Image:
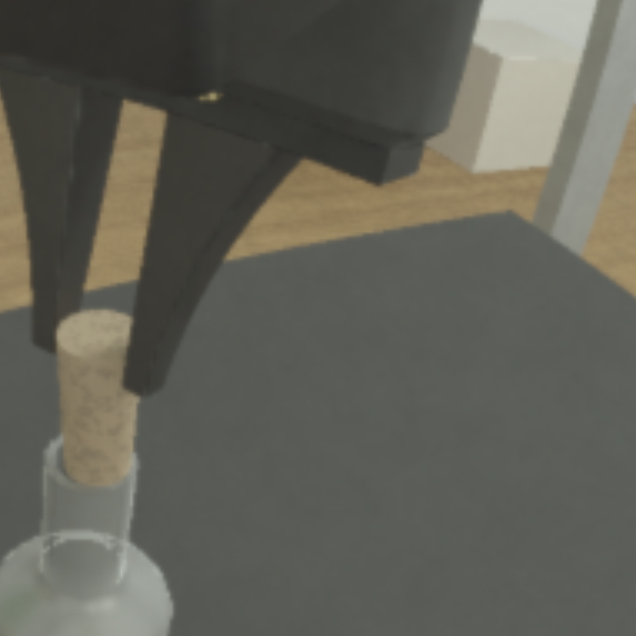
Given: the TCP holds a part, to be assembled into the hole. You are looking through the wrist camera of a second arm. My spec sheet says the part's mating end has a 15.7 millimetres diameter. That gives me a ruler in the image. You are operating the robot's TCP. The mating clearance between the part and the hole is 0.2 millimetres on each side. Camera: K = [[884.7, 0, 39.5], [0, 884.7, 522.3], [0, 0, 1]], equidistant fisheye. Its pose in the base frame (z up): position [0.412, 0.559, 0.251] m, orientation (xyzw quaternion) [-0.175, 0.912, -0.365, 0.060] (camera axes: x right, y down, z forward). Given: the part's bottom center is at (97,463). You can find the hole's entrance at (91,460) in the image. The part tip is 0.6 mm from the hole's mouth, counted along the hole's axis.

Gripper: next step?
Swing the part's top 2.8° to the right, pivoting on its bottom. Move the part 1.5 mm to the left and 1.4 mm away from the viewer. Then slide it straight in.
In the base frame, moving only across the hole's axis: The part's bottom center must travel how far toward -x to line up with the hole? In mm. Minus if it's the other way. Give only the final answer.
-1.8
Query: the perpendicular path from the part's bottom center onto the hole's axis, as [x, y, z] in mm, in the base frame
[1.8, -0.9, 0.0]
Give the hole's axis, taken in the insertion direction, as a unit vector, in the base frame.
[0.00, 0.00, -1.00]
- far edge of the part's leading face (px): (99,440)
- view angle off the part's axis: 46.0°
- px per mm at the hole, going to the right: 4.6
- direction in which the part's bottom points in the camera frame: [0.03, 0.67, 0.74]
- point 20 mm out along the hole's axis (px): (96,388)
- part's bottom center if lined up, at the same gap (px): (91,458)
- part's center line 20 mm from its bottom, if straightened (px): (103,390)
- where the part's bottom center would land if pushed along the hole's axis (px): (97,464)
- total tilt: 3.2°
